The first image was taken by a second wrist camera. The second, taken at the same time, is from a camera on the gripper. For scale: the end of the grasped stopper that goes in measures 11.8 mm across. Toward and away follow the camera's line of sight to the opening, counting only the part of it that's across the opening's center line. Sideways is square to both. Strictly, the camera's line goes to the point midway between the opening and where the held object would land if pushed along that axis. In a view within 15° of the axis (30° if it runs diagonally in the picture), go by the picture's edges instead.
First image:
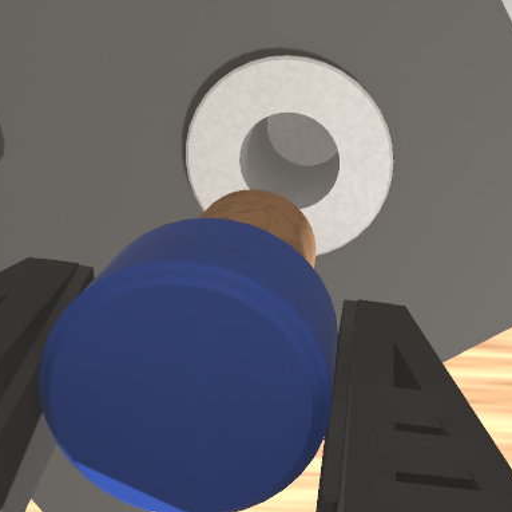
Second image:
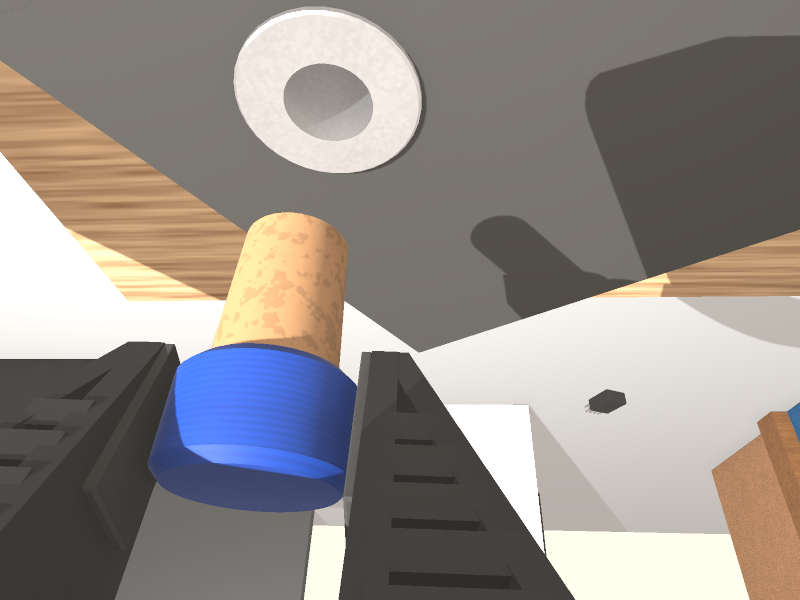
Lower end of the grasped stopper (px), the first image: (255, 247)
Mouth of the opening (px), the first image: (289, 162)
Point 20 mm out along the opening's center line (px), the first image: (267, 207)
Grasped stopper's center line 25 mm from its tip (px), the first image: (185, 399)
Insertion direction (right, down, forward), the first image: [-0.03, -0.28, 0.96]
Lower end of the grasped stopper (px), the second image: (298, 247)
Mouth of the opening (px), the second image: (328, 104)
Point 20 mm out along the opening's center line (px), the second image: (309, 208)
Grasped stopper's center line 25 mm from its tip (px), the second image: (253, 482)
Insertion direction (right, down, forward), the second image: [0.03, -0.82, 0.58]
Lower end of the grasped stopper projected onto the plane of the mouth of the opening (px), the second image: (326, 95)
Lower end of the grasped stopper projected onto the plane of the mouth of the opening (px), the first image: (288, 174)
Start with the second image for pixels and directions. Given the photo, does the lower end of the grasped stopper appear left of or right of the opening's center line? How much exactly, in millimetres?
0 mm
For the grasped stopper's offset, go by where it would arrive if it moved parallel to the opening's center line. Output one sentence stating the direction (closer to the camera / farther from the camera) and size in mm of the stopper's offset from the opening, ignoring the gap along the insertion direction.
The stopper is 1 mm closer to the camera.
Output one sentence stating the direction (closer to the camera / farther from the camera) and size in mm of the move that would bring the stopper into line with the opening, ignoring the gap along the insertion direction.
Move it 1 mm farther from the camera.
